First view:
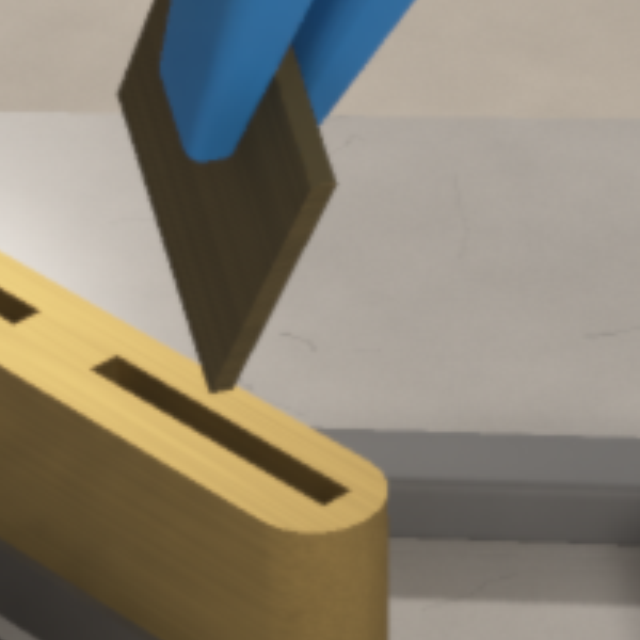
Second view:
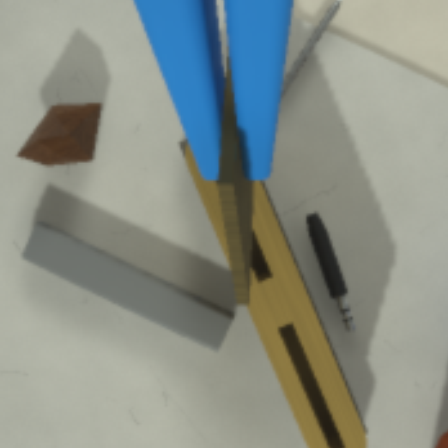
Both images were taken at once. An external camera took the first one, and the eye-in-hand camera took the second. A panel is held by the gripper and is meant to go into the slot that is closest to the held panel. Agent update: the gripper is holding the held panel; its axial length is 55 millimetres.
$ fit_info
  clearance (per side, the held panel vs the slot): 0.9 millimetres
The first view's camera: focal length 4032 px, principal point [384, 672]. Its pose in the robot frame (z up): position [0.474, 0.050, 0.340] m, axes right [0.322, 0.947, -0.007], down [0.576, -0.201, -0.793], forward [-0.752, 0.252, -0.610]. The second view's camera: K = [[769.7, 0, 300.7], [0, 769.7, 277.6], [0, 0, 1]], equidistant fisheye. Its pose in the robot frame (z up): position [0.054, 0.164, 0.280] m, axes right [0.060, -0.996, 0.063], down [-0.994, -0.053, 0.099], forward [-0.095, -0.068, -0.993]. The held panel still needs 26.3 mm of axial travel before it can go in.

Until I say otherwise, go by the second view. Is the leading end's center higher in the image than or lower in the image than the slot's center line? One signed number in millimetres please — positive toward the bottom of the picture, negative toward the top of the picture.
5.6

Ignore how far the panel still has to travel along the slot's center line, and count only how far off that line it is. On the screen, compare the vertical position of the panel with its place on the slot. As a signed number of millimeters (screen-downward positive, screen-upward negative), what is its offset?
+5.6 mm

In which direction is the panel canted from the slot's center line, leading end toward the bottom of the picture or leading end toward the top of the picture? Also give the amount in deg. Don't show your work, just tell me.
Down, 33°

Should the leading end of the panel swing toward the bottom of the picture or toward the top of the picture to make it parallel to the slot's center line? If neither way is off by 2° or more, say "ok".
Up

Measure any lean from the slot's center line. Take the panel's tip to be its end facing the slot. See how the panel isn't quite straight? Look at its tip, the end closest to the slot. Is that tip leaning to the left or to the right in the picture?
Right

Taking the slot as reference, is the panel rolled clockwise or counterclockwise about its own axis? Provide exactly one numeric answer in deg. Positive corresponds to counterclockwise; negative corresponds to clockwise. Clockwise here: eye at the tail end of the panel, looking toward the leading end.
-24

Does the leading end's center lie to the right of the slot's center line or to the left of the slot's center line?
Right

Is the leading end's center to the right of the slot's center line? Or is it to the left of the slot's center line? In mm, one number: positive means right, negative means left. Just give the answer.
3.0
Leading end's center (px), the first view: [173, 241]
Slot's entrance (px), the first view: [217, 428]
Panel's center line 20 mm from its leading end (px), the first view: [206, 166]
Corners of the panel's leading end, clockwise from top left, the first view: [116, 94], [139, 91], [232, 390], [208, 394]
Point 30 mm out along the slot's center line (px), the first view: [210, 232]
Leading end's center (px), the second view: [246, 233]
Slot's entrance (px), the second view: [237, 212]
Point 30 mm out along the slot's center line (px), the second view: [235, 213]
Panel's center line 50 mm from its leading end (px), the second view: [232, 117]
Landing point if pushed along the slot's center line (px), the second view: [247, 230]
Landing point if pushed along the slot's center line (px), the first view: [181, 411]

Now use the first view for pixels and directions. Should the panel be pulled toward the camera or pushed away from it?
pulled

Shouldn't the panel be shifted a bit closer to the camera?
Yes
